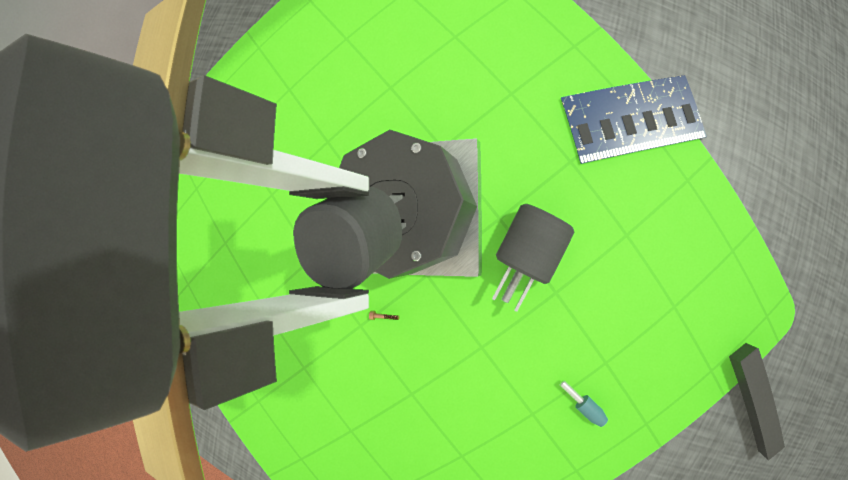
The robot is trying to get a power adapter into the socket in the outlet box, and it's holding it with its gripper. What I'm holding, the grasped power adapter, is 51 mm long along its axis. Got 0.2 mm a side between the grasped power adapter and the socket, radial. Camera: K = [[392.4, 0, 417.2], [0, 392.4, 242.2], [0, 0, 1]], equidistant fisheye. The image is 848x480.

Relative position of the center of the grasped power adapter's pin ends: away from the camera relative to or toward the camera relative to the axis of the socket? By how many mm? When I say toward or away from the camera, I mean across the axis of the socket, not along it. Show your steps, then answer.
Tip at (387, 211), socket at (388, 208)
Gap along the axis ≈ 12.9 mm
Pushed straight in, it lands at (398, 213)
Its miss has a component of 10.9 px toward the camera
Scale that way ≈ 1.89 px/mm
Offset = 10.9 / 1.89 = 5.8 mm
=> Toward, 5.8 mm

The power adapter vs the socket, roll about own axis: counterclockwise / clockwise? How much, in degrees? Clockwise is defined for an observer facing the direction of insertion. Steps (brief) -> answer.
Across its tip, its midline runs from (385, 195) to (389, 226)
Matched to the socket, that would run from (385, 195) to (389, 226)
So it's rolled about 0°
=> 0 degrees

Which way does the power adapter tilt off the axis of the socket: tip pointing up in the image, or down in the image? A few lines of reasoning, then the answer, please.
Tip at (387, 211)
50 mm back along its center line: (327, 250)
If it were straight, that would be at (327, 200)
The difference has a component of 49.5 px down in the image
At about 2.95 px/mm, that's 49.5 / 2.95 = 16.8 mm
Its rear end leans asin(16.8 / 50) = 20° that way, so its tip points up in the image
=> Up

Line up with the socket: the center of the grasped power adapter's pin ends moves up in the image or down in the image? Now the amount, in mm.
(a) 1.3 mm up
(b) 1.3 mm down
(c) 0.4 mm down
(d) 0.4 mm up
a

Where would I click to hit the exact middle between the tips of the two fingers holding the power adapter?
(341, 242)

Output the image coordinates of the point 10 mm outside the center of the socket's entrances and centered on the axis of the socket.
(379, 206)

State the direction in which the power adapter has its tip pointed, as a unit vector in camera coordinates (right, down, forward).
[0.35, -0.33, 0.88]

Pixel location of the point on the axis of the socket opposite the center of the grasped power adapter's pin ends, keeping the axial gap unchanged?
(377, 206)
